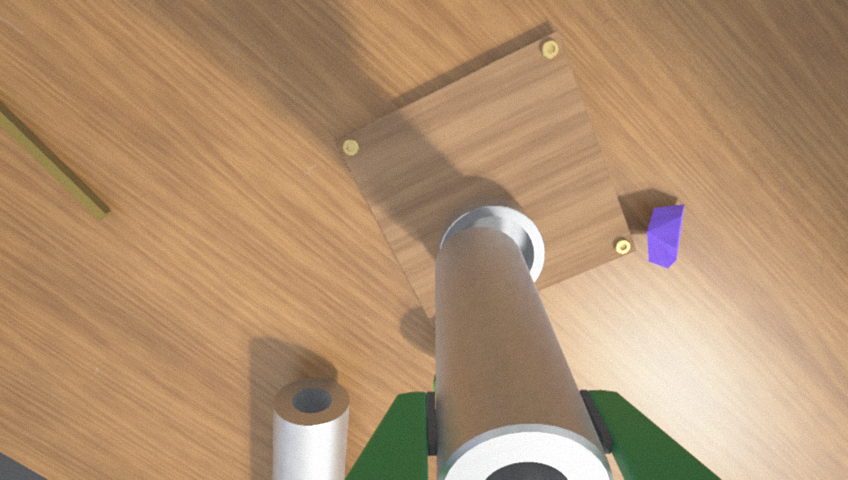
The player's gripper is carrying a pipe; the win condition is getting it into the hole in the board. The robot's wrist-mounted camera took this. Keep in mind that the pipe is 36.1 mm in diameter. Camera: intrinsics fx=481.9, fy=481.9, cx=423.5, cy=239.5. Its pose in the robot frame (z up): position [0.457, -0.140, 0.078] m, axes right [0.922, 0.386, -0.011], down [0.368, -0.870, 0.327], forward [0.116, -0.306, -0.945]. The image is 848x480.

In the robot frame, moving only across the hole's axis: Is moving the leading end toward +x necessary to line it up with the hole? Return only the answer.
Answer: Yes
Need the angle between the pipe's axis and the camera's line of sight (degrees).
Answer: 27°
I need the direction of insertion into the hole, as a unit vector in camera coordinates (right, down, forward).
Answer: [0.01, -0.33, 0.94]
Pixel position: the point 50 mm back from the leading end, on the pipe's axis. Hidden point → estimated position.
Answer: (493, 339)
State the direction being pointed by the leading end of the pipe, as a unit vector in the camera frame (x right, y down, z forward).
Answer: [0.02, -0.39, 0.92]
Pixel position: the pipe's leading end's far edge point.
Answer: (490, 305)
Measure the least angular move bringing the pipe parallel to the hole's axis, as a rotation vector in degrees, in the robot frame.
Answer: [-3, -1, 0]
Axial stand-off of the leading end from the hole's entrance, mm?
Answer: 12.3 mm
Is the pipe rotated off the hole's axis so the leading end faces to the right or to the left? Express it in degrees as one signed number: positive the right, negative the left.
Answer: 1
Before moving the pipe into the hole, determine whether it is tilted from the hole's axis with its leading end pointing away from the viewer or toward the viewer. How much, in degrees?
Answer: Toward, 3°
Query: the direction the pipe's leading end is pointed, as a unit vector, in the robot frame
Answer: [-0.02, 0.06, -1.00]
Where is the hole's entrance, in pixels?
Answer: (491, 257)
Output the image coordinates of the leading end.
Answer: (479, 268)
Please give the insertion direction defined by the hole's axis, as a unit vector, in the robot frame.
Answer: [0.00, 0.00, -1.00]
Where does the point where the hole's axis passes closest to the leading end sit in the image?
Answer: (495, 268)
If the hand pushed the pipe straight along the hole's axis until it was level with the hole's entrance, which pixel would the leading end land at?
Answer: (476, 257)
